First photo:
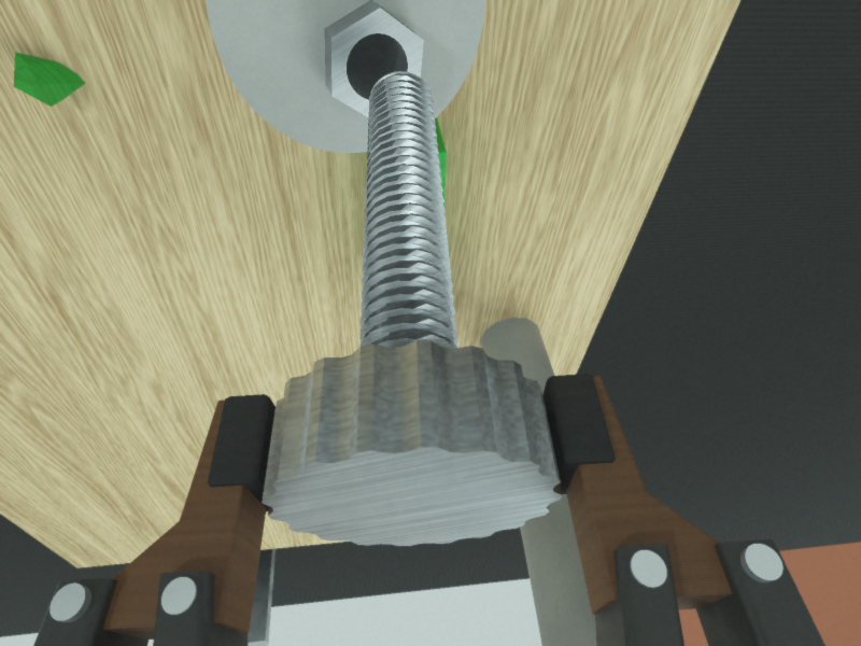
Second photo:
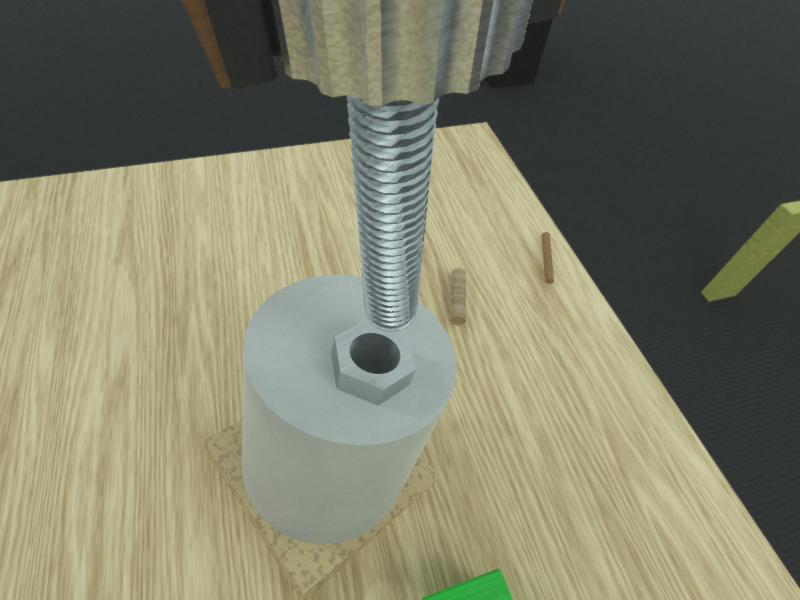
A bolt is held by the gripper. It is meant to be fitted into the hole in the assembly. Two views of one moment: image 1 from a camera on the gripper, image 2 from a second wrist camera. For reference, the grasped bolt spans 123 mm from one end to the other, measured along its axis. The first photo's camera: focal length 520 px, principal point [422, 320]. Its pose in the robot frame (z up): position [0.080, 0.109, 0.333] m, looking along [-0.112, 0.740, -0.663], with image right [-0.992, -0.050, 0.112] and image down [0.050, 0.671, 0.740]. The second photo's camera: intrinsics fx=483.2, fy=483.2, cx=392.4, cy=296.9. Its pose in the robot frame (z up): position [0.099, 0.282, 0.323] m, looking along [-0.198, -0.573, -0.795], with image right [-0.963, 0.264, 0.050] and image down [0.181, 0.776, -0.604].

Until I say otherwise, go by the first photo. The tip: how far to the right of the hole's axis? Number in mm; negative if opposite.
+0.2
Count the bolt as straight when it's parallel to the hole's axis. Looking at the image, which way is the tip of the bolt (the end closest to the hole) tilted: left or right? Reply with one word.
right
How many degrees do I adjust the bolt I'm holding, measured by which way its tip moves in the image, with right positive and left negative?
-15.6°
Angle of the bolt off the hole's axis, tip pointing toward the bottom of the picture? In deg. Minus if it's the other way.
-9.9
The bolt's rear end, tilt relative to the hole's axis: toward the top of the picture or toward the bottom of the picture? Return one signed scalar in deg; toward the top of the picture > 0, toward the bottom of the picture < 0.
-9.9
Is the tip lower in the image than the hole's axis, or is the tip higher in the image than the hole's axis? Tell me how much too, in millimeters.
1.4 mm lower
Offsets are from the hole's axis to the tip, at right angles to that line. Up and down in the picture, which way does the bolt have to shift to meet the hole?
Up
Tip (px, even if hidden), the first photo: [401, 101]
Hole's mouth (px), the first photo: [377, 68]
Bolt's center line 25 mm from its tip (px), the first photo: [402, 149]
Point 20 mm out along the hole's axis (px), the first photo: [393, 88]
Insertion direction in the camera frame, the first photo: [-0.31, -0.65, 0.70]
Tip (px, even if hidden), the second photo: [390, 309]
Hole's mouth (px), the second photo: [375, 352]
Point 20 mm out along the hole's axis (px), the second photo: [385, 320]
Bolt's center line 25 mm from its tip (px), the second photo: [391, 271]
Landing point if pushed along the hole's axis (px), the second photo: [376, 355]
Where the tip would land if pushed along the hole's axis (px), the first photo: [378, 72]
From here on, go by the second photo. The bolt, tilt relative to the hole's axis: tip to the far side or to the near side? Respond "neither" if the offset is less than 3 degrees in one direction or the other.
Far side
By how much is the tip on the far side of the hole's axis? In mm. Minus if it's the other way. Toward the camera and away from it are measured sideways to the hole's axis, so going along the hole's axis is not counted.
-1.1
